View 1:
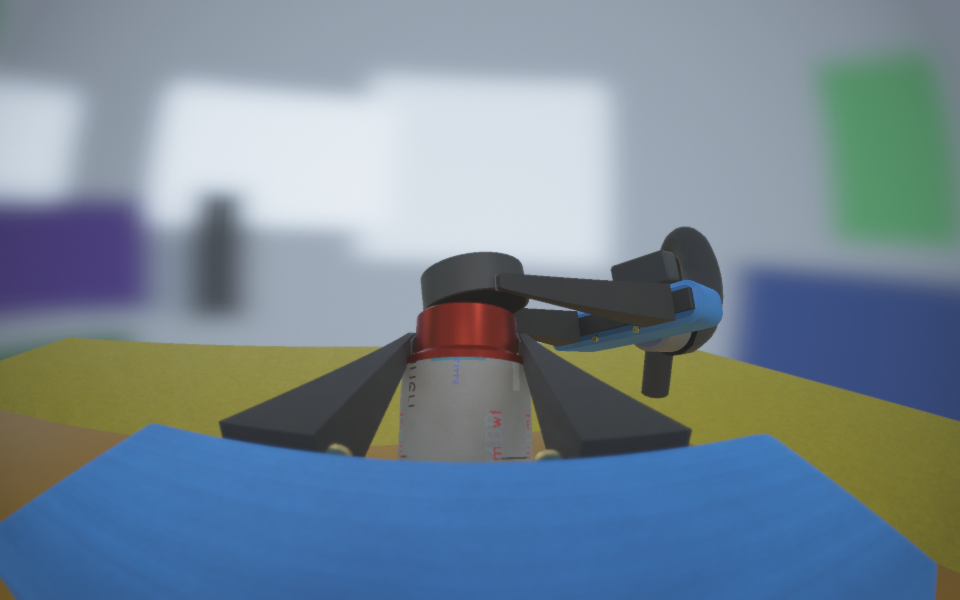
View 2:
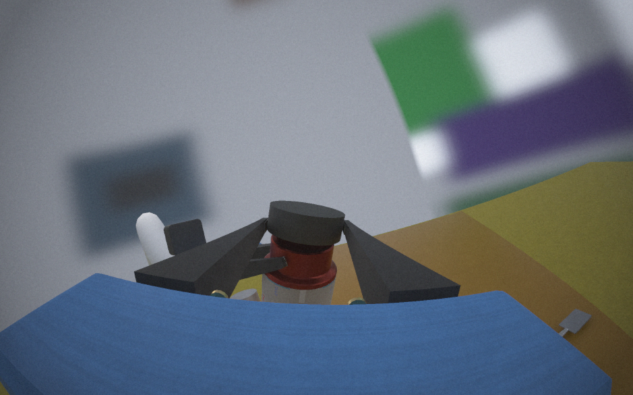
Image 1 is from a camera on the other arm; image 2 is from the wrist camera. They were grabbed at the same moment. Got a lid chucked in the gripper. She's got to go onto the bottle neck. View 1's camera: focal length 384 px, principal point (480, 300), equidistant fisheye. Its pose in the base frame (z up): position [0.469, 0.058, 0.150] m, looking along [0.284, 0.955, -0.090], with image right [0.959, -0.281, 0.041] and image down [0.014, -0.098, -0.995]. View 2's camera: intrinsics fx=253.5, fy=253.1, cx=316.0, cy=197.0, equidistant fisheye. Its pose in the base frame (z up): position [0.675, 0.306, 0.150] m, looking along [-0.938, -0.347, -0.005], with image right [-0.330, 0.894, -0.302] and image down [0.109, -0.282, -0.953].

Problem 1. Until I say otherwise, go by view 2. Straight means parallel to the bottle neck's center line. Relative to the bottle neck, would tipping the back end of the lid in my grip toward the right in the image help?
No

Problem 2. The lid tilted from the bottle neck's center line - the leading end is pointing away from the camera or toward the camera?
Toward

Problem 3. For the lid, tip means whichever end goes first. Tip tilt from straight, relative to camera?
8° toward the camera.

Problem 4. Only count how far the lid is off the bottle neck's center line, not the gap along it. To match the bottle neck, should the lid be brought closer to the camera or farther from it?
Farther
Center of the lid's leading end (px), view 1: (476, 309)
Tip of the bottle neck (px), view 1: (466, 320)
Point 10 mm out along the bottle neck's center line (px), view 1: (466, 300)
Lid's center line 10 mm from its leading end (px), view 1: (474, 290)
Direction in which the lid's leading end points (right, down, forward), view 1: [0.14, 0.93, -0.34]
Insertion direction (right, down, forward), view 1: [0.00, 0.92, -0.39]
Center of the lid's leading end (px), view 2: (303, 233)
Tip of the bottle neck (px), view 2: (302, 238)
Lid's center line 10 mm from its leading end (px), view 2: (306, 219)
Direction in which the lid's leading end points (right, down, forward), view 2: [-0.16, 0.98, 0.12]
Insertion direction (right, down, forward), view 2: [-0.12, 0.96, 0.26]
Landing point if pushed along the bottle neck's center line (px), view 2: (302, 242)
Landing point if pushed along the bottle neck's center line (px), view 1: (476, 322)
